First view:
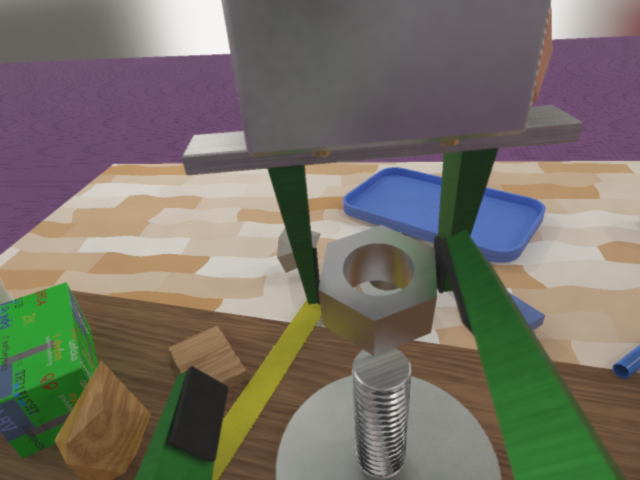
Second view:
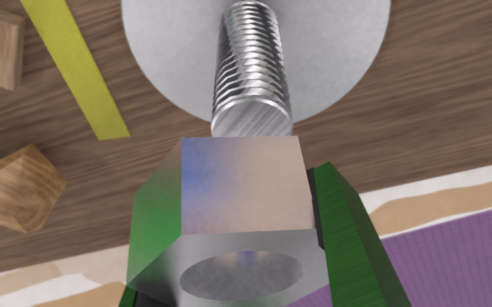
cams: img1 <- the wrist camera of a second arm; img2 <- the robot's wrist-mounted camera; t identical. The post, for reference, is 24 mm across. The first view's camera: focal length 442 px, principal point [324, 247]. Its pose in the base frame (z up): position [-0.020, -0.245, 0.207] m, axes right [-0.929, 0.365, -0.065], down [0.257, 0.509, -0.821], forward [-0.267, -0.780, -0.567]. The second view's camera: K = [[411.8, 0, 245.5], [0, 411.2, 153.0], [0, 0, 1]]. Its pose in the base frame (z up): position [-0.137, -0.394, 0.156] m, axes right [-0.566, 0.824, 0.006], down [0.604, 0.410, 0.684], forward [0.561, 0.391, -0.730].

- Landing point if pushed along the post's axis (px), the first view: [377, 353]
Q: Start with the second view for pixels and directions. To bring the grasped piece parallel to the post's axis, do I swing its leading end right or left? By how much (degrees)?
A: Right, 5°
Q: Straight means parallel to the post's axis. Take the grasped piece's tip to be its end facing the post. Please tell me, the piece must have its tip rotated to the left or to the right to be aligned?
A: To the right.
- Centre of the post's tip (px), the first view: [381, 365]
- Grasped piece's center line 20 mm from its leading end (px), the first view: [378, 268]
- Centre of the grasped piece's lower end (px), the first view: [377, 304]
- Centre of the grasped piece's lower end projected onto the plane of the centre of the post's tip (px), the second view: [235, 119]
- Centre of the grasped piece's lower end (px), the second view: [234, 191]
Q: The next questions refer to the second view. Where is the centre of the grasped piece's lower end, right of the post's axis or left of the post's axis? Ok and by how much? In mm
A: Left, 4.5 mm
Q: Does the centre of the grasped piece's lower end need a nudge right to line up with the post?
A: Yes
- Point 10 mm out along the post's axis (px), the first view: [381, 348]
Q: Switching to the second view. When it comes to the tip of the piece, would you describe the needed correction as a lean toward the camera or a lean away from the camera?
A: Away
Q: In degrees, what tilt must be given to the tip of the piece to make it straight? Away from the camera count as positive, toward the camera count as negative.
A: +8°
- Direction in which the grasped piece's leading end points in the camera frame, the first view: [0.07, 0.71, 0.70]
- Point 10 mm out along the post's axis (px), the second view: [252, 157]
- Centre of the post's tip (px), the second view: [251, 132]
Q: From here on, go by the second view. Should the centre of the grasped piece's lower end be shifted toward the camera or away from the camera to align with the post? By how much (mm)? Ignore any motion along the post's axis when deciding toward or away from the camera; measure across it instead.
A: Away, 4.8 mm
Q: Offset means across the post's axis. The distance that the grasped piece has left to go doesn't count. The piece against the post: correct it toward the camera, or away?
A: away
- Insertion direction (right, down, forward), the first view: [0.06, 0.82, 0.57]
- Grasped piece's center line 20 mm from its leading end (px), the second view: [242, 276]
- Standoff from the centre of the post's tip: 26.4 mm
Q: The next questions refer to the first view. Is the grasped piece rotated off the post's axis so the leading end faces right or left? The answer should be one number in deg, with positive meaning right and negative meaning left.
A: -1
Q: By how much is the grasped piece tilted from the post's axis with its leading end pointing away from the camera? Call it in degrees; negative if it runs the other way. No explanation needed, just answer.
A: +10
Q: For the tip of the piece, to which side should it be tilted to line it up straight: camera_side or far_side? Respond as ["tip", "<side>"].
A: ["tip", "camera_side"]
